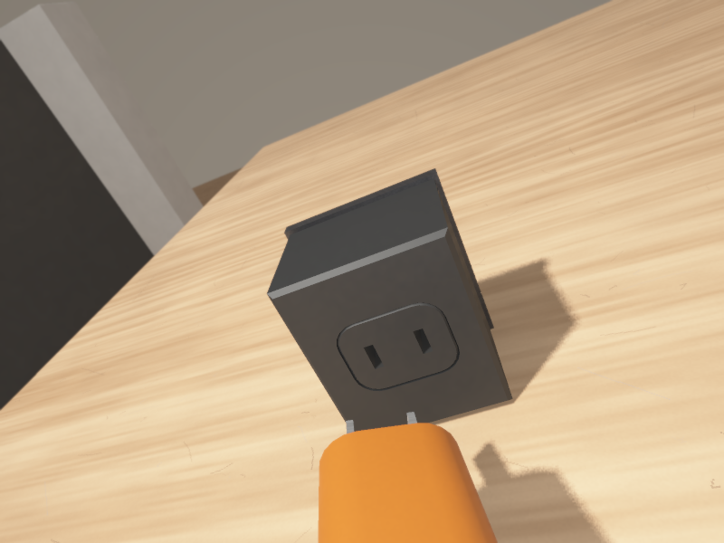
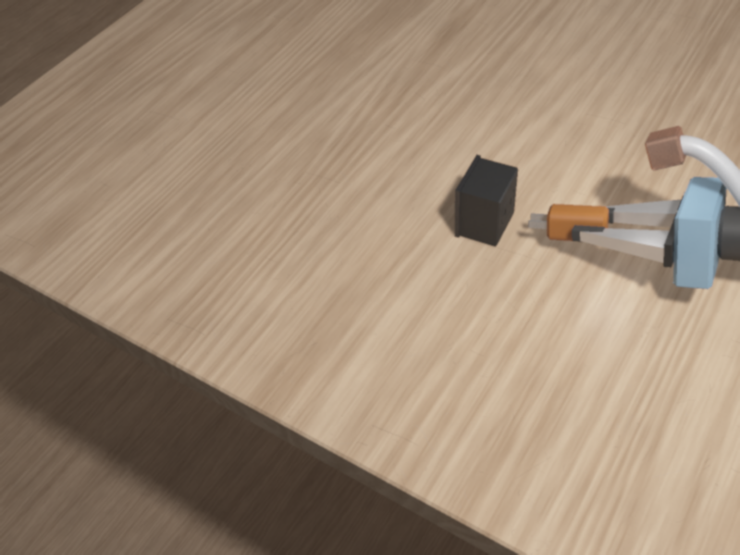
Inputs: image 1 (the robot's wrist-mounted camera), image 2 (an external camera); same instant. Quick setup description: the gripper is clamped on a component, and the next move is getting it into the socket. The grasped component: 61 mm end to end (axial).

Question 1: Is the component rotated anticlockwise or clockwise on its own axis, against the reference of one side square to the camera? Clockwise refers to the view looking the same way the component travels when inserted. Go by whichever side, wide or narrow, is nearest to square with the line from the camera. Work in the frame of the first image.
Clockwise
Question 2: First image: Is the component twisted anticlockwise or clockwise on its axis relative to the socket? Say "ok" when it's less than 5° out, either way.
Clockwise
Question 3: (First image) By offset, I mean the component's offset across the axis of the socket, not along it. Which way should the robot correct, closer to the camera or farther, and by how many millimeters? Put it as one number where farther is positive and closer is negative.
-4 mm
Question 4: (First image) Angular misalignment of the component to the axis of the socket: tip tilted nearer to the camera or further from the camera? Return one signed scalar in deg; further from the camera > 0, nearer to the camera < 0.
11
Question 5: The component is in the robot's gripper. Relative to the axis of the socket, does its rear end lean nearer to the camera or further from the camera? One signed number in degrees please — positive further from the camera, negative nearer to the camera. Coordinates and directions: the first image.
-11
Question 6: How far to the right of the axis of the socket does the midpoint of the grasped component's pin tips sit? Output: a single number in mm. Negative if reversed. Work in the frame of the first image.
-4
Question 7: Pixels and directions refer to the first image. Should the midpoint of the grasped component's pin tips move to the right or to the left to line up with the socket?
Right
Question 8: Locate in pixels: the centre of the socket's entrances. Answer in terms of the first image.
(398, 349)
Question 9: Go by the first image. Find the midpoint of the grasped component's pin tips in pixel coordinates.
(381, 428)
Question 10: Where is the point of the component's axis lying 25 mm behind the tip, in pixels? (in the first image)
(398, 523)
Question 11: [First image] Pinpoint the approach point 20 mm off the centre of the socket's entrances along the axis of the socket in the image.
(400, 410)
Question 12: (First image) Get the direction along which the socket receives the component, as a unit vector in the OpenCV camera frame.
[0.02, -0.49, 0.87]
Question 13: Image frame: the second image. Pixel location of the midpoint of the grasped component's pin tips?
(529, 220)
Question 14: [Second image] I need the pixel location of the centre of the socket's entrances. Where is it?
(508, 206)
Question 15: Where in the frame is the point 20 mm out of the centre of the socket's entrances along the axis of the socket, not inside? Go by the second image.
(531, 213)
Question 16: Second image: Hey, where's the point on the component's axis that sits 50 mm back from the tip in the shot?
(592, 224)
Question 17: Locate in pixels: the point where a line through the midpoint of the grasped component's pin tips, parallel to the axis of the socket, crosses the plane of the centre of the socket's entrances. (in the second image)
(505, 213)
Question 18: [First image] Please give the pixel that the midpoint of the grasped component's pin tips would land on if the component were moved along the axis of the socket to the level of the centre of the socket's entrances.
(381, 363)
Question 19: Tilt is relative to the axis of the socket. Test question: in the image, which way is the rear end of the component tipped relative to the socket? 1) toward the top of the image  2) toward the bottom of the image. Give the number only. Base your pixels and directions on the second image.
1
